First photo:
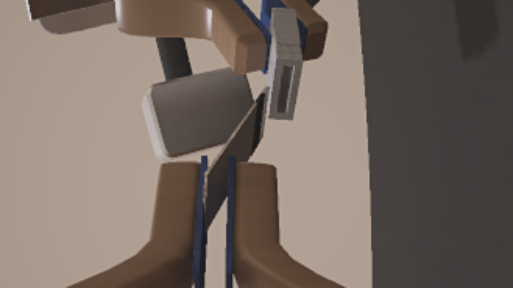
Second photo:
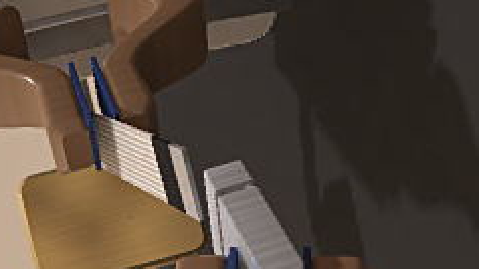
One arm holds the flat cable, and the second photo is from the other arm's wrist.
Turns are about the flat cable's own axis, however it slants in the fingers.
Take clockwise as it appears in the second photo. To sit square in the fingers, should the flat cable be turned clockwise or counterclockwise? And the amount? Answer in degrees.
clockwise, 4 degrees
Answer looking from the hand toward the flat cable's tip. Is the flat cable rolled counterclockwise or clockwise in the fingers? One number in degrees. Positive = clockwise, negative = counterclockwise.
4
